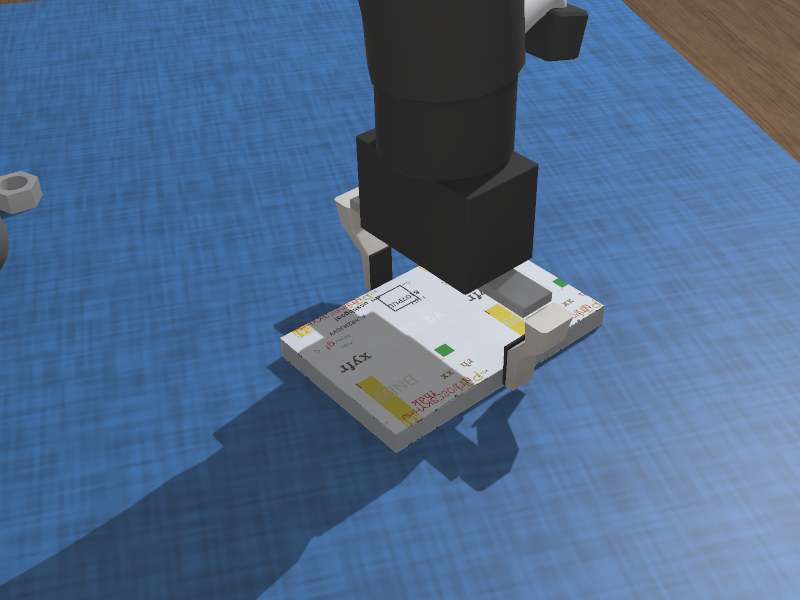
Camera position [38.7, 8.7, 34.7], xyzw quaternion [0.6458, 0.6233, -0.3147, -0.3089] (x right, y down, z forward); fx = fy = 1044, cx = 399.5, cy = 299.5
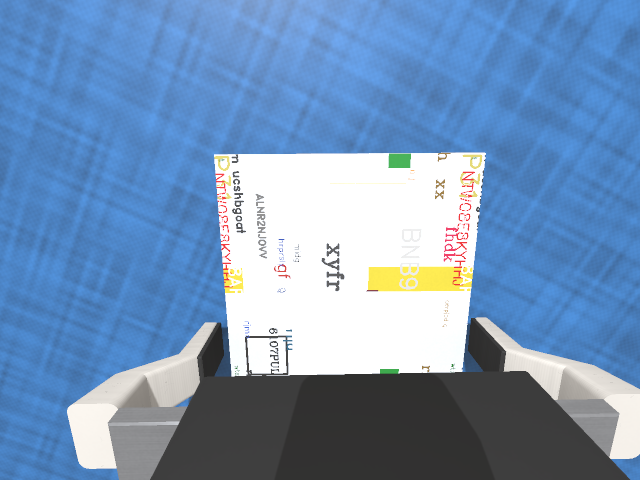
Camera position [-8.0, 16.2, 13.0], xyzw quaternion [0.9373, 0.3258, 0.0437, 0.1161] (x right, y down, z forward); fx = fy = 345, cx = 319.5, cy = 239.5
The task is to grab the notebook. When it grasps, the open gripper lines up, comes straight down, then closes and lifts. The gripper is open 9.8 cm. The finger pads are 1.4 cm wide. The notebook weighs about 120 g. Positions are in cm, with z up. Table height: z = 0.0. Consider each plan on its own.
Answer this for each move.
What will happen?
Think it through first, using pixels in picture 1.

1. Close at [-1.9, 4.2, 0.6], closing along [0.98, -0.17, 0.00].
Open fingertips: [283, 411] and [325, 287]
Their height above the table: 0.6 cm
Way in: clear.
The fingers overlap it by 0.6 cm from their tips.
They meet a corner or a slope.
That's too steep for friction to hold.
Answer: It slips out as the fingers close.

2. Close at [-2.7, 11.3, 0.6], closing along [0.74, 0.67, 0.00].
Open fingertips: [379, 289] and [516, 375]
Their height above the table: 0.6 cm
Way in: clear.
The fingers overlap it by 0.6 cm from their tips.
Width at the pads: 9.0 cm
Once gripped, the pads press on it head-on.
Weight: about 120 g
Center of mass: [444, 330], 0.3 cm horizontally from the middle of where it's gripped
The pads can hold that.
Answer: It's held firmly, and lifts cleanly.

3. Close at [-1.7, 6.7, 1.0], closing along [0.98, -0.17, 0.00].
Open fingertips: [335, 408] and [371, 283]
Their height above the table: 1.0 cm
Way in: clear.
The fingers overlap it by 0.2 cm from their tips.
They meet a corner or a slope.
That's too steep for friction to hold.
Answer: It slips out as the fingers close.
